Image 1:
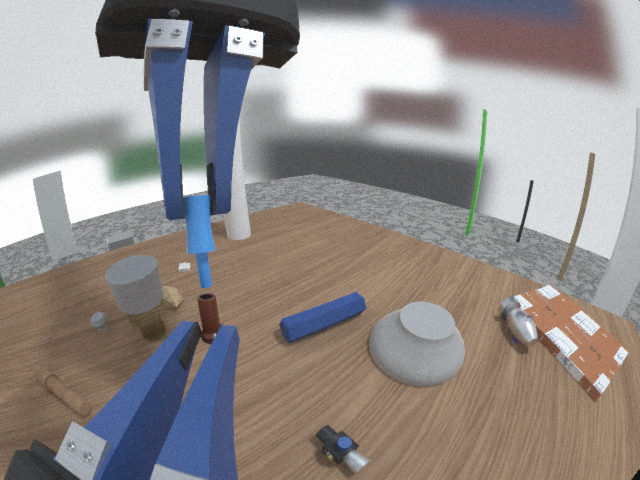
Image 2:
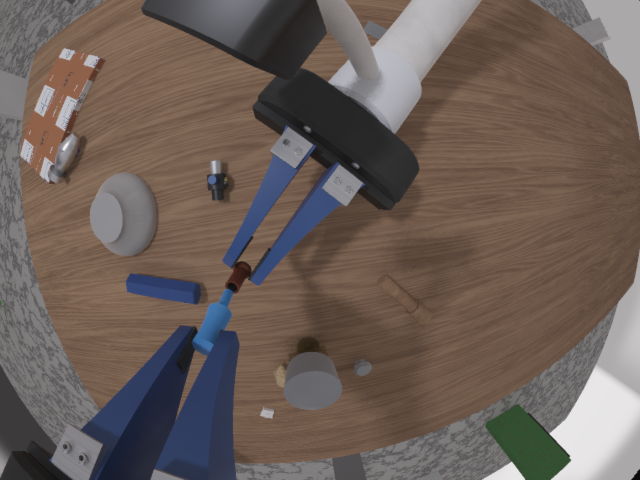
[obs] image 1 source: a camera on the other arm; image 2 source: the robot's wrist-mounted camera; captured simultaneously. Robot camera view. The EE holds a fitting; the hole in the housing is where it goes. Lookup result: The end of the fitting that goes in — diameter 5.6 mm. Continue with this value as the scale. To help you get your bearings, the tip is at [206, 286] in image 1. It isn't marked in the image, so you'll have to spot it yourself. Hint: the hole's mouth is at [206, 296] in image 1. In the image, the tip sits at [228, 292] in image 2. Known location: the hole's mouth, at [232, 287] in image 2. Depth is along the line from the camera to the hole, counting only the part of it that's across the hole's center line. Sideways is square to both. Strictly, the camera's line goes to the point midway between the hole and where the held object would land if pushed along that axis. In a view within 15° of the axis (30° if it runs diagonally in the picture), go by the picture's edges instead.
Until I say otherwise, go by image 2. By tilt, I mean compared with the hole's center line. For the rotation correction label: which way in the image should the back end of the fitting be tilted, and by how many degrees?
Left, 4°
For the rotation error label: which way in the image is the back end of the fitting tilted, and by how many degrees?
Right, 4°
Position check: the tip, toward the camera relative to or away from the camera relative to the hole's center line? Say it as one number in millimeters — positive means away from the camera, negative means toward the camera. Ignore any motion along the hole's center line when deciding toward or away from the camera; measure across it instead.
+1
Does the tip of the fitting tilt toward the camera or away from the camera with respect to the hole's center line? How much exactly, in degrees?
4° toward
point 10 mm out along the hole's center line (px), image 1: [203, 276]
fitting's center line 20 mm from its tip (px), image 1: [200, 243]
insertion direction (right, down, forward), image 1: [0.00, 0.99, 0.16]
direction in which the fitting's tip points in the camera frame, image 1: [0.08, 0.99, 0.09]
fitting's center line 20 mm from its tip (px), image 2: [217, 317]
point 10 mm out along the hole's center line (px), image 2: [226, 296]
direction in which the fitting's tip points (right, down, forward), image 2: [0.02, -0.45, 0.89]
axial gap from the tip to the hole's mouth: 5 mm
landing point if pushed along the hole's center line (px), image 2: [231, 288]
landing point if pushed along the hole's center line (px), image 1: [207, 295]
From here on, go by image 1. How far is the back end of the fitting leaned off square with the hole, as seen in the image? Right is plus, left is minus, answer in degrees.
-2°
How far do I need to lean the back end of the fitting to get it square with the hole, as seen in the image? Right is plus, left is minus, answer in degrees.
2°
